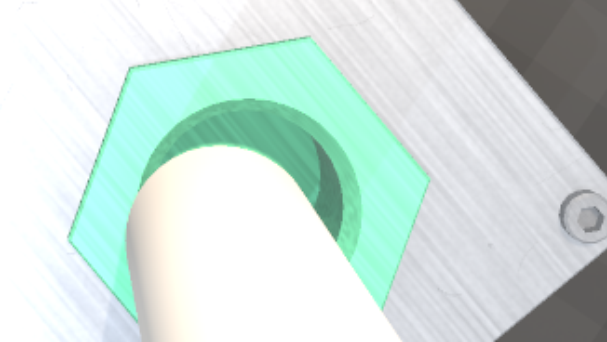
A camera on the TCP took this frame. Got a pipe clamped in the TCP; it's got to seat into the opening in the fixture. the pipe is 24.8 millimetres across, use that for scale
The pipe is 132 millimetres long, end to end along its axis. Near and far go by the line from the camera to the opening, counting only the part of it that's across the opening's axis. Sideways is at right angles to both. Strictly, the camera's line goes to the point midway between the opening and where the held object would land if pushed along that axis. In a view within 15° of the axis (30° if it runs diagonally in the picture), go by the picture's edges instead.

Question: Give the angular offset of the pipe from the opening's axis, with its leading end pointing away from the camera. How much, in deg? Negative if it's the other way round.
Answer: 0
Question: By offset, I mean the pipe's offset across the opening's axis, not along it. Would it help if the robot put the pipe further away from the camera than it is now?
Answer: No
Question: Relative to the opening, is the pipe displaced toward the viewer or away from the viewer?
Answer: Away from the viewer
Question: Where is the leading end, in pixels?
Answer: (220, 241)
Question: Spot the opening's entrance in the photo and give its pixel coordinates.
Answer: (249, 210)
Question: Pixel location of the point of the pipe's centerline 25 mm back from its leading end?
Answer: (250, 314)
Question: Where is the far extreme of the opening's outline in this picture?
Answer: (288, 299)
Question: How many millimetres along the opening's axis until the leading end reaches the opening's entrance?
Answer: 1.1 mm
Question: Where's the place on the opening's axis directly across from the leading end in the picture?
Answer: (250, 213)
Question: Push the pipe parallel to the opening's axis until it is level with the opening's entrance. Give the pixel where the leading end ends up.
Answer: (219, 238)
